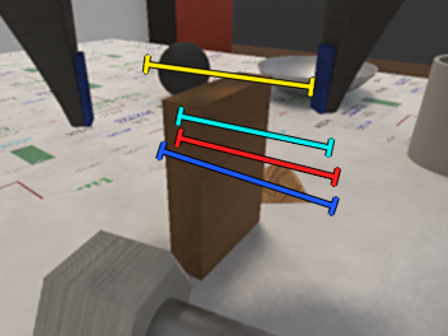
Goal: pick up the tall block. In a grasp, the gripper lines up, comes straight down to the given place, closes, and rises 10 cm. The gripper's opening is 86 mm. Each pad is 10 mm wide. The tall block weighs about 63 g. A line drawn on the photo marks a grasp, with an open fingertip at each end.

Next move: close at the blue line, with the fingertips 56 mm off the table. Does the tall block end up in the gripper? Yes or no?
Yes
